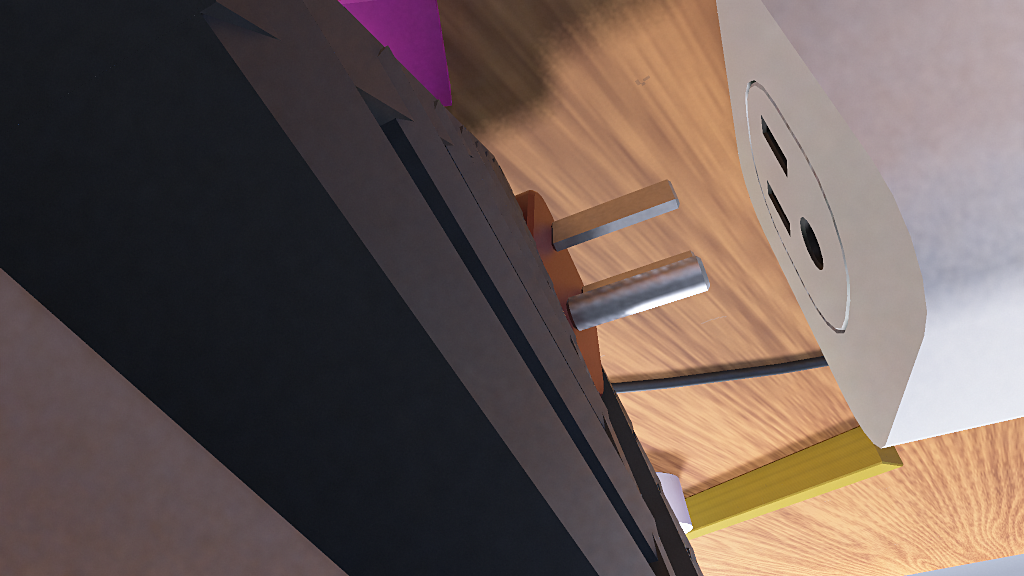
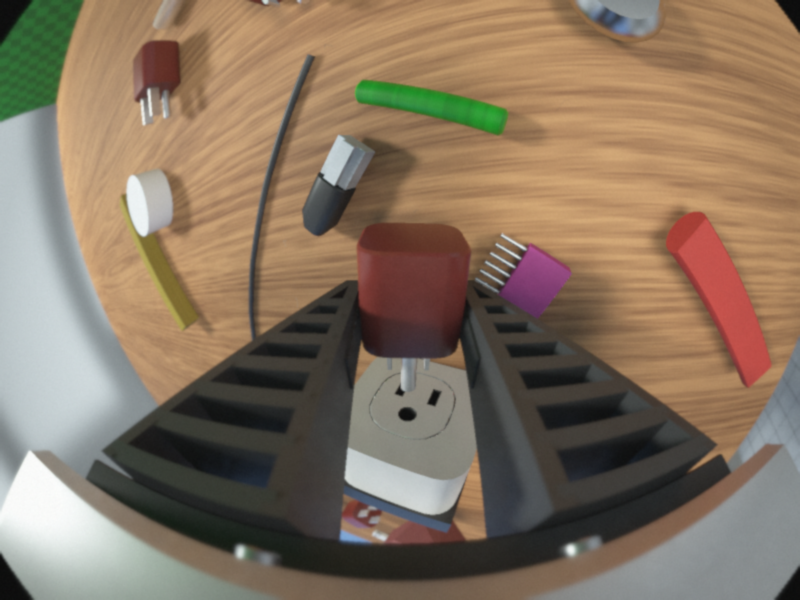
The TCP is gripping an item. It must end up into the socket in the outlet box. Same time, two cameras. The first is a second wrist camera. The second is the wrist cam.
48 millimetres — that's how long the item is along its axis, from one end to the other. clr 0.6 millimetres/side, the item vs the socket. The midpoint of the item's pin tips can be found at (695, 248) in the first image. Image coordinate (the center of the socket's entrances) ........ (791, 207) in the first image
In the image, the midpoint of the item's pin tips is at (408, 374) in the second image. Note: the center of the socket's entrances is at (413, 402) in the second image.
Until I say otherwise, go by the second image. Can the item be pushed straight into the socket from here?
Not yet. Twist the item 22° clockwise, as seen from its tail end. Shift the item 2.4 mm right and 1.7 mm closer to the camera. Then push it straight in.
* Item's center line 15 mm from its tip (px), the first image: (590, 283)
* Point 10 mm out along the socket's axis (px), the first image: (711, 235)
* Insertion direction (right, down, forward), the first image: [0.91, -0.32, -0.27]
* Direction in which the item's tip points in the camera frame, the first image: [0.91, -0.32, -0.27]
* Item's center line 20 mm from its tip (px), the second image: (410, 327)
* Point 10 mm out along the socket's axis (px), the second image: (414, 383)
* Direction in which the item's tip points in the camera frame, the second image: [-0.02, 0.87, 0.50]
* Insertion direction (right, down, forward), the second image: [-0.02, 0.87, 0.50]
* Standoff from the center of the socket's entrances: 12.4 mm
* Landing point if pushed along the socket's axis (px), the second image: (407, 398)
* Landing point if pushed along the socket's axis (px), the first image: (790, 216)

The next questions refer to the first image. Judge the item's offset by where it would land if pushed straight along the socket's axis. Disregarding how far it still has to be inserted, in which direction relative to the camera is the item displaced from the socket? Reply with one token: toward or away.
away

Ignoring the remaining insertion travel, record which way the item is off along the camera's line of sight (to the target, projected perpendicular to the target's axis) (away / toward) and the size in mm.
Away, 2.8 mm

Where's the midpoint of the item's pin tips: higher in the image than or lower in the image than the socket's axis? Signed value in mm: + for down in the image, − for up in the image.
0.9

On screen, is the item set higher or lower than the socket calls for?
lower
